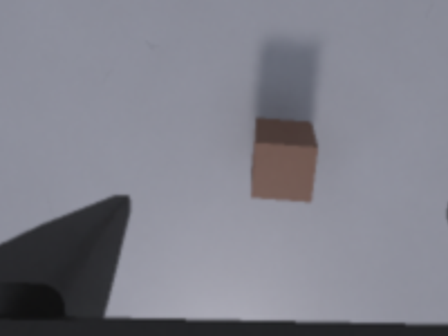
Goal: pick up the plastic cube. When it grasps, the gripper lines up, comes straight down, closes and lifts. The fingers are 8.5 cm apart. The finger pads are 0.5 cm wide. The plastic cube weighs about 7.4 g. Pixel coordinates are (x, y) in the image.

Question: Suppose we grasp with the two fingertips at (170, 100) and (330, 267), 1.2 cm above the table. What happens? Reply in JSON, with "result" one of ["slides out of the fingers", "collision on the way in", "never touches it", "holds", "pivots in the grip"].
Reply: {"result": "slides out of the fingers"}
